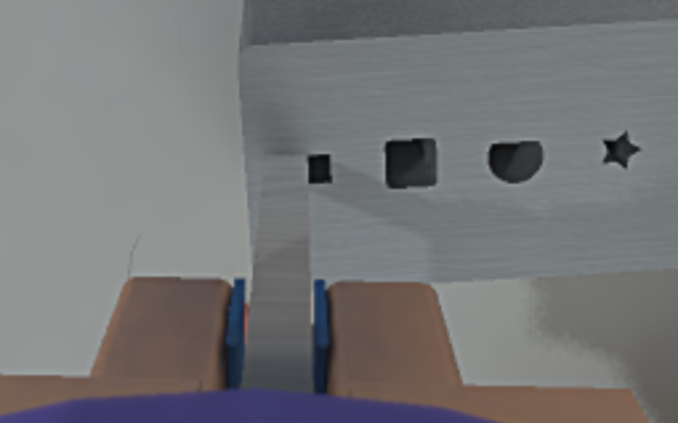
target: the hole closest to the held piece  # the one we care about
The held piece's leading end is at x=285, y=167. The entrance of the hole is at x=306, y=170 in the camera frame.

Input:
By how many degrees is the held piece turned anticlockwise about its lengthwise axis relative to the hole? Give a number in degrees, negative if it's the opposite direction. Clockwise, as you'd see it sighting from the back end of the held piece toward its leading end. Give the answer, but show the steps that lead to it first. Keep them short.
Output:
Across its leading end, its midline runs from x=264, y=166 to x=307, y=167
Matched to the hole, that would run from x=264, y=168 to x=307, y=166
So it's rolled about 4° clockwise
Answer: -4

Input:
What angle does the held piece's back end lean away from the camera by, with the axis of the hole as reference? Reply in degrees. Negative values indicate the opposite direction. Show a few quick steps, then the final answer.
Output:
If it were straight, the held piece would be seen about 21° from end-on
It's seen about 19° from end-on
Its back end leans 21 - 19 = 2° nearer to the camera, so its leading end points further from the camera
Answer: -2

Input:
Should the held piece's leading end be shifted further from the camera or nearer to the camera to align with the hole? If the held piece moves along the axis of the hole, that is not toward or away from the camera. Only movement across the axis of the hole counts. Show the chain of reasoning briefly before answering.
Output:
Leading end at x=285, y=167, hole at x=306, y=170
Gap along the axis ≈ 3.2 mm
Pushed straight in, it lands at x=285, y=160
Its miss has a component of 11.1 px nearer to the camera
Scale that way ≈ 5.5 px/mm
Offset = 11.1 / 5.5 = 2.0 mm
Answer: further
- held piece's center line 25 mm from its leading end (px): x=283, y=223
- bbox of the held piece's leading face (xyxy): [264, 155, 307, 179]
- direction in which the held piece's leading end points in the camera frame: [0.01, -0.21, 0.98]
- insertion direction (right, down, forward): [-0.02, -0.25, 0.97]
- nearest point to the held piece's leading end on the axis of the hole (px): x=307, y=176
